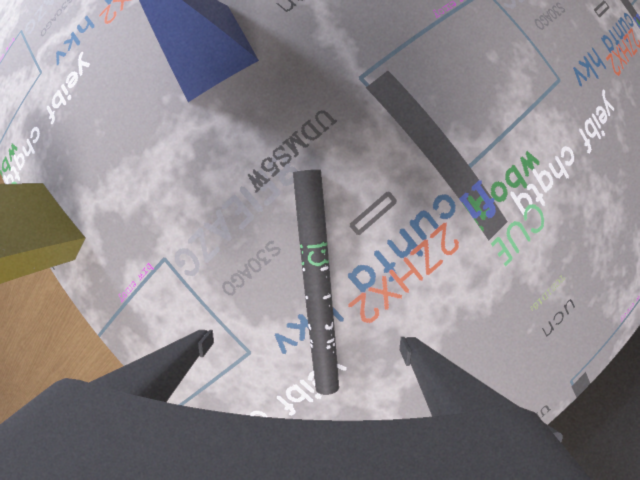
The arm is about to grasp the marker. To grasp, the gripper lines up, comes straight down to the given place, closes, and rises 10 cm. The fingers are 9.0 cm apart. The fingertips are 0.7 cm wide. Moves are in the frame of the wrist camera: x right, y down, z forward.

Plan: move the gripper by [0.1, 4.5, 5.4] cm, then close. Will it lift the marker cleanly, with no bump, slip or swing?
Yes

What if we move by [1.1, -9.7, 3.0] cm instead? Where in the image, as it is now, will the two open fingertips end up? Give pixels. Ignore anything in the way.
[248, 153] and [406, 156]

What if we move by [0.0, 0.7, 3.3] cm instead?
[232, 331] and [385, 336]

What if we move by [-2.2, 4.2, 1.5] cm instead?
[192, 393] and [348, 405]

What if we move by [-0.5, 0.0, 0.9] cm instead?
[211, 330] and [386, 337]

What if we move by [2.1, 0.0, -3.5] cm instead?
[237, 365] and [470, 365]

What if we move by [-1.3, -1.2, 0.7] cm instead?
[193, 307] and [371, 315]

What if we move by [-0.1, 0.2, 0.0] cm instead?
[212, 340] and [397, 347]

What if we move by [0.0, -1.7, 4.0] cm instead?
[234, 289] and [385, 294]
